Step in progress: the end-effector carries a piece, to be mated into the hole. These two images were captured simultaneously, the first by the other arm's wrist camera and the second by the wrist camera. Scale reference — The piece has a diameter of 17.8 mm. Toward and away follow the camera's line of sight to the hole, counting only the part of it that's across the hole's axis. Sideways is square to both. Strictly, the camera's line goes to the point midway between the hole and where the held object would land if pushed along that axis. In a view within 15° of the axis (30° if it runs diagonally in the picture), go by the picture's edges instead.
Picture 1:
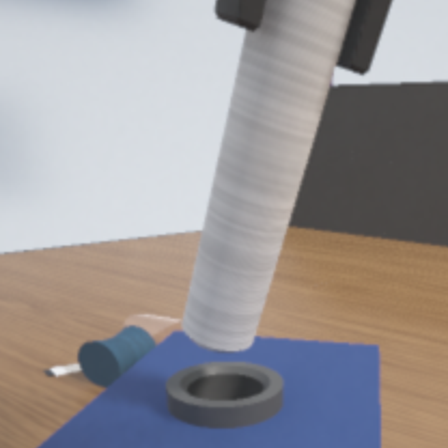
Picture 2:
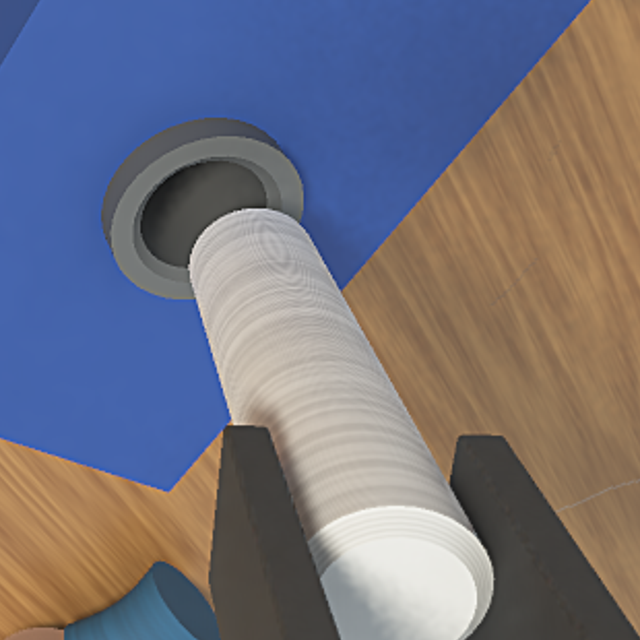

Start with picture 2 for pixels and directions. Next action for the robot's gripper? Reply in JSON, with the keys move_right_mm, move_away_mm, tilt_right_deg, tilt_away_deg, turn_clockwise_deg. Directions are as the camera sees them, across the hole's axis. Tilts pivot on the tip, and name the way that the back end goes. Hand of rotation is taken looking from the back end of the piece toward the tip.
{"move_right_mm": -2.5, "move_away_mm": -0.3, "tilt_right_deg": 3, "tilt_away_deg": 17, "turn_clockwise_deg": 0}

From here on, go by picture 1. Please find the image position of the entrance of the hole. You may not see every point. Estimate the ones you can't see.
[225, 381]

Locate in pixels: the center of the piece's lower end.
[216, 338]

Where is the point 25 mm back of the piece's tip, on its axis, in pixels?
[240, 243]

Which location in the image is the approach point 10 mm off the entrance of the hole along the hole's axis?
[224, 345]

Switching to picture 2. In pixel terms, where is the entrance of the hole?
[206, 221]

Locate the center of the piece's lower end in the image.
[249, 260]

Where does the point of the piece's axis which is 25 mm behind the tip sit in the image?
[280, 332]

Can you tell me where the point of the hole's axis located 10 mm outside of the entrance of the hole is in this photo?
[228, 257]

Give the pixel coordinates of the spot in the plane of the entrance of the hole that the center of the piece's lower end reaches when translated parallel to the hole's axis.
[222, 214]

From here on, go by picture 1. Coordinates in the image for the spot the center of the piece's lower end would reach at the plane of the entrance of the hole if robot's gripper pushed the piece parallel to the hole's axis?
[218, 384]

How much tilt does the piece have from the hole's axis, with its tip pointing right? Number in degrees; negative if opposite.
-14

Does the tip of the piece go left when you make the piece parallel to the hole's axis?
no
